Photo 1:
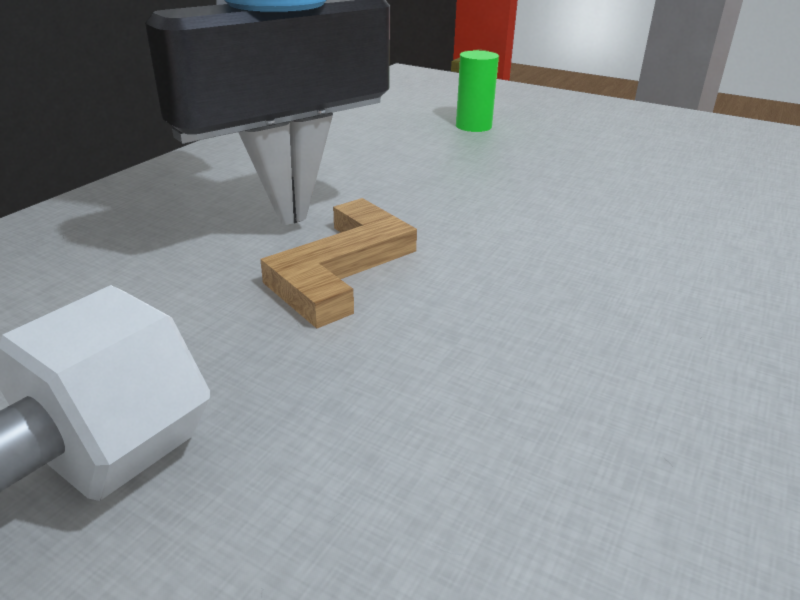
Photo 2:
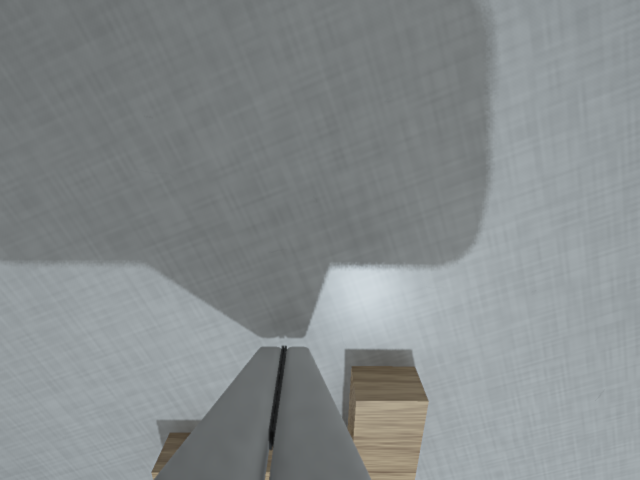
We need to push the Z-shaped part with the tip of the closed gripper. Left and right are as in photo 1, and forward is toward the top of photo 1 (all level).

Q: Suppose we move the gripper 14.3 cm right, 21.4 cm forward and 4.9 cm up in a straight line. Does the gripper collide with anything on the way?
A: Yes.
